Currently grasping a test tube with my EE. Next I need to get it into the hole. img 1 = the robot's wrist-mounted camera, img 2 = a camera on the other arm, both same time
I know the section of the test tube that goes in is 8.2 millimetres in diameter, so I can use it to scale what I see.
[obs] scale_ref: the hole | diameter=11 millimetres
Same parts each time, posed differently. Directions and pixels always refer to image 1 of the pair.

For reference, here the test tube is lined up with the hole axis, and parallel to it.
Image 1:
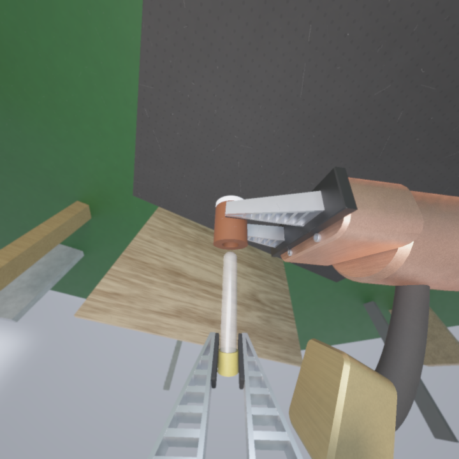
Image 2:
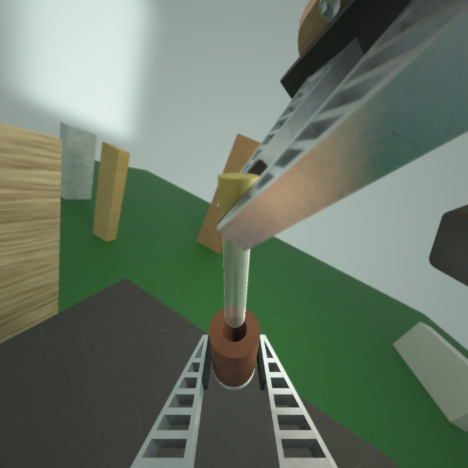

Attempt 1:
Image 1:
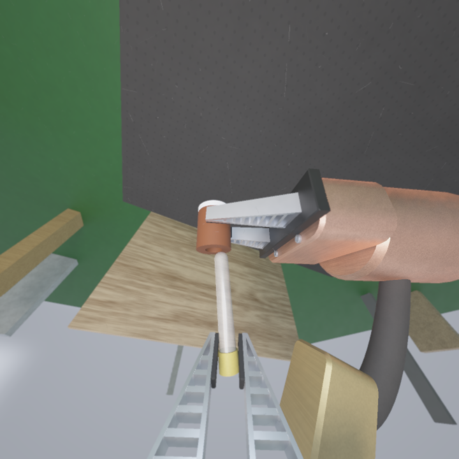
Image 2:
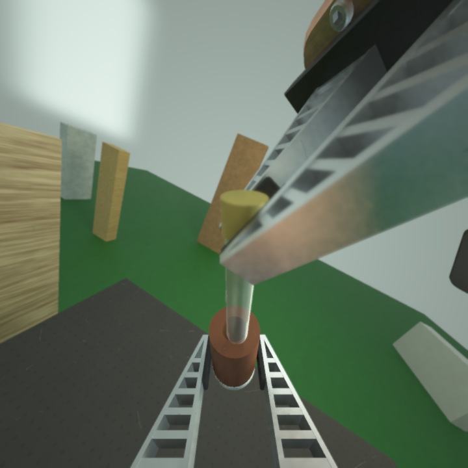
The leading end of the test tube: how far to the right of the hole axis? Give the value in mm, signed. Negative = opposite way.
4.3

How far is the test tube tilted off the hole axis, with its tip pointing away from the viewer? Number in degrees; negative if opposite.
0

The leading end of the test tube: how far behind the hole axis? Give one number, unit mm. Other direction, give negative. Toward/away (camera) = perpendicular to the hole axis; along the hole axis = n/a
-0.8

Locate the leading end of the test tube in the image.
[220, 252]

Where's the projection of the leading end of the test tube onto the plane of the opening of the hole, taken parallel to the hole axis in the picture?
[220, 249]

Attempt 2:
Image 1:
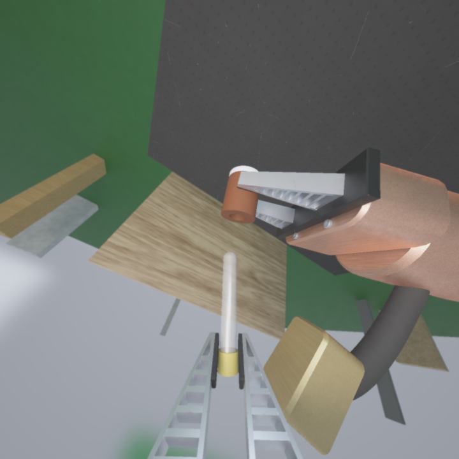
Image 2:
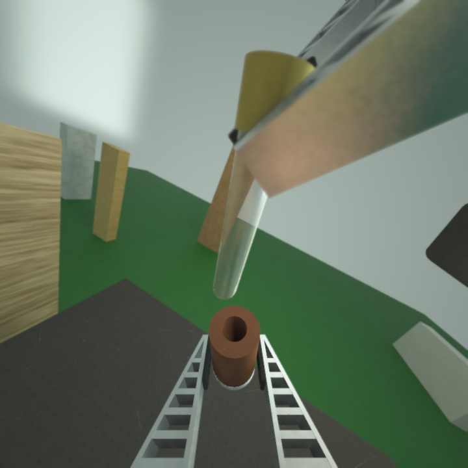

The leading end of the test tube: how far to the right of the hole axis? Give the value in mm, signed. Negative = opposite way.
-0.3

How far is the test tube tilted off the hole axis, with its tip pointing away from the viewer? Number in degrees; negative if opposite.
9

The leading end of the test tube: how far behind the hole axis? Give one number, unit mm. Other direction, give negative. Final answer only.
4.4

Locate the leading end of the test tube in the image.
[230, 251]

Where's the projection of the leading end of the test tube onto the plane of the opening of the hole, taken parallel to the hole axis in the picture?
[236, 219]

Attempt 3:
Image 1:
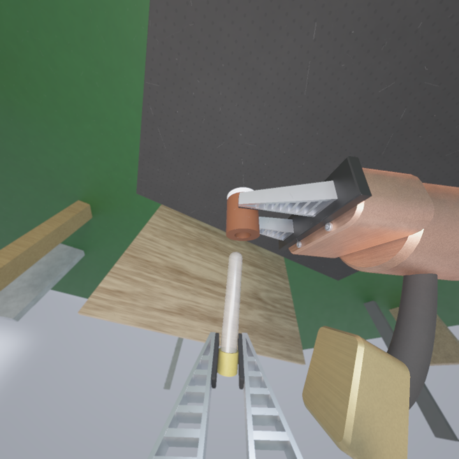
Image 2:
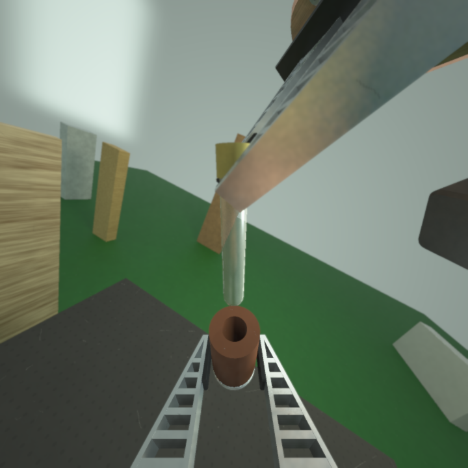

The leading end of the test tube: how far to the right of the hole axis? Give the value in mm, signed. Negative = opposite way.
-4.3

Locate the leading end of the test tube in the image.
[236, 252]

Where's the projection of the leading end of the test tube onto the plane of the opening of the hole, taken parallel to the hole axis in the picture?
[236, 235]
